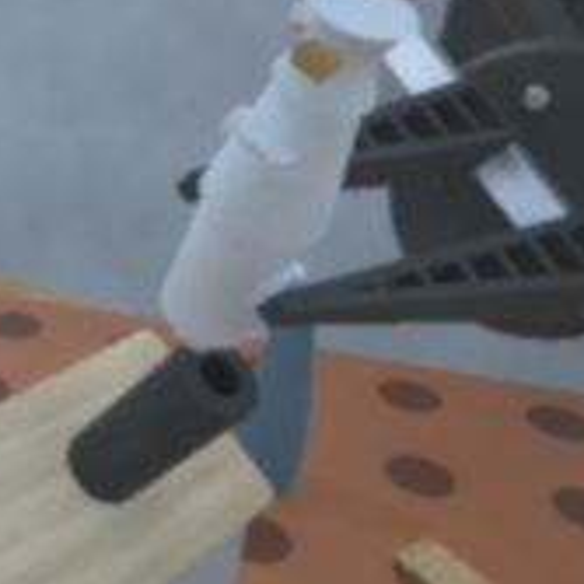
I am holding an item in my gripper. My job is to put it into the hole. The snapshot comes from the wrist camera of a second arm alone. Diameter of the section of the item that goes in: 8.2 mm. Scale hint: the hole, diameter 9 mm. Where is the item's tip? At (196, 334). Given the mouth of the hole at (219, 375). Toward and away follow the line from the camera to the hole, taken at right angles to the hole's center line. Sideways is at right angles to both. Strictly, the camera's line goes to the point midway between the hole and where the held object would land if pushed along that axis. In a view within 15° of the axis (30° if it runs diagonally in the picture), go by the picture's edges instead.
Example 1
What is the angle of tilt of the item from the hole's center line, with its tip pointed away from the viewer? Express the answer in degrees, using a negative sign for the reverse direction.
7

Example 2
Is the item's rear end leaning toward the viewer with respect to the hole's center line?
yes

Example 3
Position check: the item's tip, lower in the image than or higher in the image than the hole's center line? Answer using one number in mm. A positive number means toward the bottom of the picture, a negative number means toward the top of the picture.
-8.5

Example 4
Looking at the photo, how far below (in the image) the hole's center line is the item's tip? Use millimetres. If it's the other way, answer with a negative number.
-8.5

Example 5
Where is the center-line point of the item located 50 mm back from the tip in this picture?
(300, 129)
